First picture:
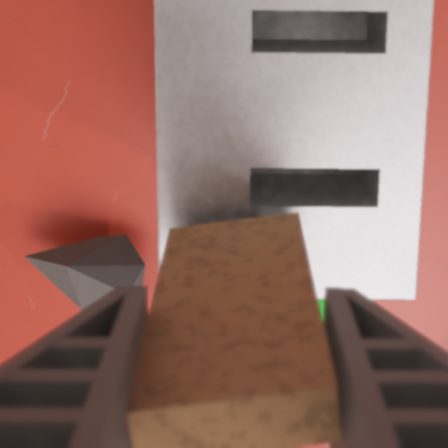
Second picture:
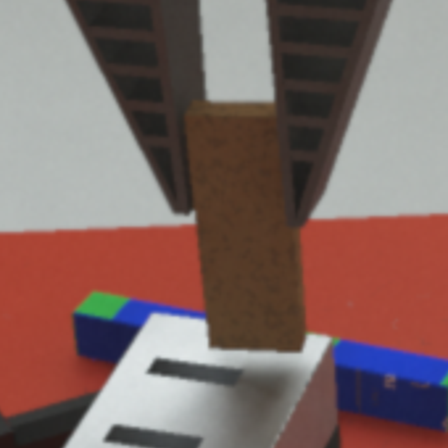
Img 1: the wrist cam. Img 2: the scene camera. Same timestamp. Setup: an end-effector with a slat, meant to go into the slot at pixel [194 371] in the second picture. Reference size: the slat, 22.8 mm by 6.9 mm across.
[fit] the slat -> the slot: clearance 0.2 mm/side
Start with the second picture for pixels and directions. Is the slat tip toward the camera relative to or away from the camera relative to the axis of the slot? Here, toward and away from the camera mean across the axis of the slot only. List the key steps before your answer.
The second picture: leading end at [257, 343], slot at [194, 371]
The first picture: leading end at [236, 238], slot at [314, 187]
Let g be the gap along the axis, d the offset away from the second picture's camera, and s the offset to the right in the second picture
s ≈ 15.9 mm
In the second picture it looks 4.9 mm out along the axis: 0.82 g + 0.57 d - 0.01 s = 4.9
In the first picture it looks 4.6 mm out along the axis: 0.27 g + 0.96 d + 0.09 s = 4.6
Solving: g = 4.8 mm, d = 1.9 mm
Final answer: Away
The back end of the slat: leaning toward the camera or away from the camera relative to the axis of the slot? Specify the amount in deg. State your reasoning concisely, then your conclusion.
Leading end at [257, 343]
50 mm back along its center line: [242, 155]
If it were straight, that would be at [242, 157]
The difference has a component of 1.7 px away from the camera
At about 2.28 px/mm, that's 1.7 / 2.28 = 0.7 mm
Its back end leans asin(0.7 / 50) = 1° that way, so its leading end points toward the camera
Final answer: 1 degree away
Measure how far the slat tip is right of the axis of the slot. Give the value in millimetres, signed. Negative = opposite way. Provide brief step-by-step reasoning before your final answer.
Leading end at [257, 343], slot at [194, 371]
Gap along the axis ≈ 4.8 mm
Pushed straight in, it lands at [259, 360]
Its miss has a component of 65.8 px right
Scale that way ≈ 4.13 px/mm
Offset = 65.8 / 4.13 = 15.9 mm
Final answer: 15.9
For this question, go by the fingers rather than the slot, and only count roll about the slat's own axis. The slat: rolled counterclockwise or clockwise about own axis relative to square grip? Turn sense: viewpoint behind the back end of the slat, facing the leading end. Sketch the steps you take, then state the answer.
Across its leading end, its midline runs from [211, 341] to [304, 346]
Square in the fingers, that would run from [213, 338] to [302, 349]
So it's rolled about 8° counterclockwise
Final answer: Counterclockwise
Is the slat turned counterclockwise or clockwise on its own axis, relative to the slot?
Counterclockwise
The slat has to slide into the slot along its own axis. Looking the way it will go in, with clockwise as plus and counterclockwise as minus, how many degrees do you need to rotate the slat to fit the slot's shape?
+8°
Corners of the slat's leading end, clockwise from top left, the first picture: [169, 228], [298, 211], [303, 248], [175, 264]
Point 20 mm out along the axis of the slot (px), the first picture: [324, 221]
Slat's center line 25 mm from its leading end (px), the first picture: [236, 294]
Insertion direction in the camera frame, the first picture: [0.00, -0.25, 0.97]
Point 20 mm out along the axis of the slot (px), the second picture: [186, 301]
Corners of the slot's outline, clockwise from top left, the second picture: [155, 356], [244, 369], [234, 386], [144, 373]
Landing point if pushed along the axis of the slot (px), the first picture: [236, 230]
